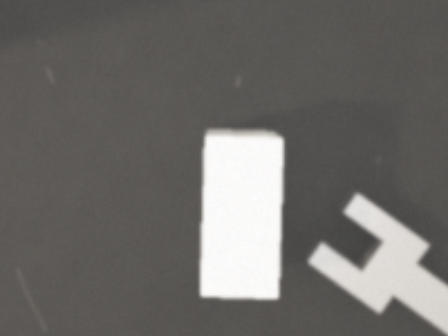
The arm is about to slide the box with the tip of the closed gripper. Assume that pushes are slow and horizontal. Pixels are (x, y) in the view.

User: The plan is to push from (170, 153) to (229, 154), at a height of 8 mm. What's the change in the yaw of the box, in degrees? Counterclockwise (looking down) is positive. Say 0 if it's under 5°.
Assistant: -35
